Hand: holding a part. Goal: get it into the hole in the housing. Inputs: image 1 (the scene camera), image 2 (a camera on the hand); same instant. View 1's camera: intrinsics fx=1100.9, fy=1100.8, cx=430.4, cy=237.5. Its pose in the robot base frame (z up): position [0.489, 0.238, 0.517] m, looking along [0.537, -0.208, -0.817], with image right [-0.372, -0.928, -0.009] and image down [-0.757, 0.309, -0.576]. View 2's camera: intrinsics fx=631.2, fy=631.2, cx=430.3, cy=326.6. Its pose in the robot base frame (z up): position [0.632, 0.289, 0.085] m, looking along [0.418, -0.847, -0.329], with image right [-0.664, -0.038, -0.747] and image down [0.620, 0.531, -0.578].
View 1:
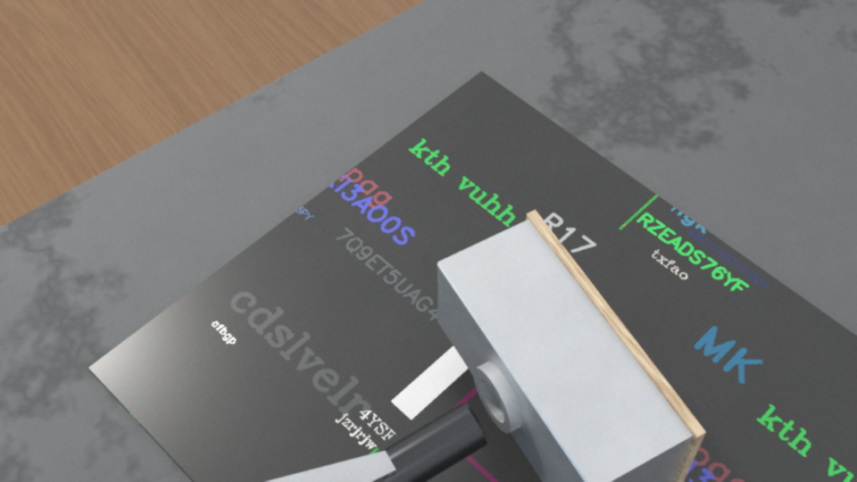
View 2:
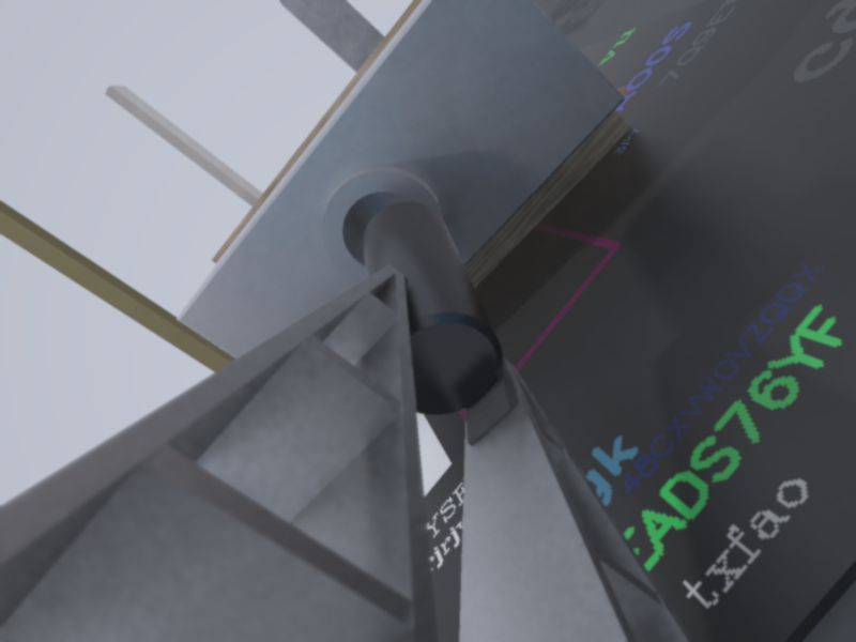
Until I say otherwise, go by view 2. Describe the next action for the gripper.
Swing the part's back end 6° left and 4° to the near side, pivoting on its tip. Move the part 5.9 mm left and 1.3 mm to the far side. Then guide it straight in.
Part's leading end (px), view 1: [476, 422]
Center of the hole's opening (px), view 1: [491, 400]
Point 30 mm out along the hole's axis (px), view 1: [435, 429]
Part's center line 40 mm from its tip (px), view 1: [402, 467]
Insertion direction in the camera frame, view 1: [0.87, -0.40, 0.27]
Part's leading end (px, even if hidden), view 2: [405, 241]
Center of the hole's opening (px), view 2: [383, 232]
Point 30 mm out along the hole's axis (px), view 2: [381, 272]
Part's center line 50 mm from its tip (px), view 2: [435, 342]
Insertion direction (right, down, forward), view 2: [-0.05, -0.45, 0.89]
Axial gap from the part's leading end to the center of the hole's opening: 10.7 mm
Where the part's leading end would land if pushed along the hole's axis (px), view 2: [405, 228]
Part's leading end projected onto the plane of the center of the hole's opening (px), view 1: [496, 412]
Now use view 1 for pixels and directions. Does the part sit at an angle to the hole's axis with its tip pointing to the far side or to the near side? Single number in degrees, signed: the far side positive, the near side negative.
-6
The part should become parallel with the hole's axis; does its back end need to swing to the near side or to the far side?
Near side
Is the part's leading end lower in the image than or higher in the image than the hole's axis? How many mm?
Lower, 5.8 mm
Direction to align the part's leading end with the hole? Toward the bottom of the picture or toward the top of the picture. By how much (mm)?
Up, 5.8 mm
